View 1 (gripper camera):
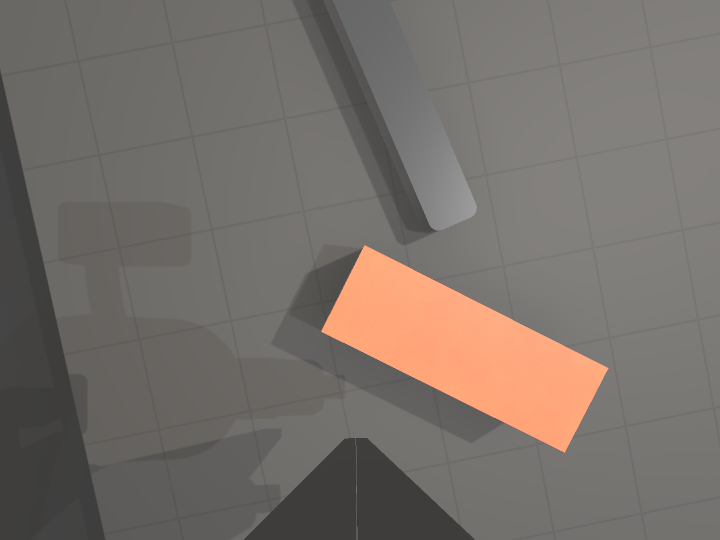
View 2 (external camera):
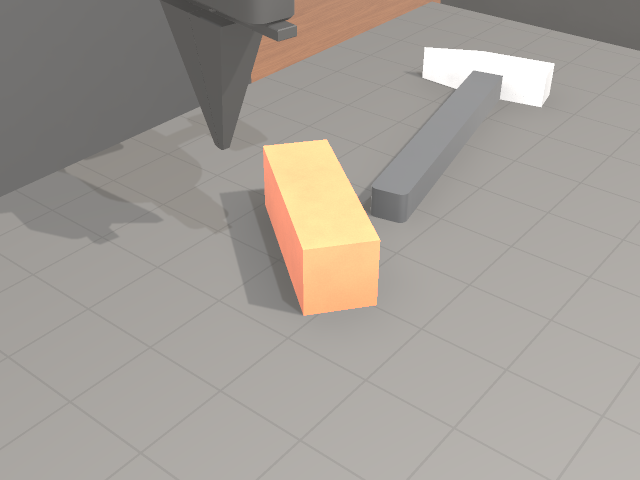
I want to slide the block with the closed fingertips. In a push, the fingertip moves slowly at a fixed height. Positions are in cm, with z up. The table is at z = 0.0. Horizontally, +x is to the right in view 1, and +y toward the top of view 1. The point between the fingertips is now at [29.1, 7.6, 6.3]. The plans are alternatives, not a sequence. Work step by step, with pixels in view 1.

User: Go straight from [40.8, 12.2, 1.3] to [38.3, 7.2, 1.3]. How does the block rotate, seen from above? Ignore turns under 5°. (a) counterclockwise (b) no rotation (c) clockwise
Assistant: Center of mass: [452, 339]
Path: [572, 310] to [525, 403]
Looking along the push, its line passes 5.4 cm left of the center of mass.
Pushing on the left turns it clockwise.
Answer: c

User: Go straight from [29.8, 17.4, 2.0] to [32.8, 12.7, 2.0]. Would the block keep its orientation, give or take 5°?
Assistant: Center of mass: [452, 339]
Path: [369, 212] to [426, 304]
Looking along the push, its line passes 0.2 cm right of the center of mass.
The fingertip meets that side 58° from head-on, so it slides along it, and the force ends up right of the center of mass.
That turns it counterclockwise.
Answer: No
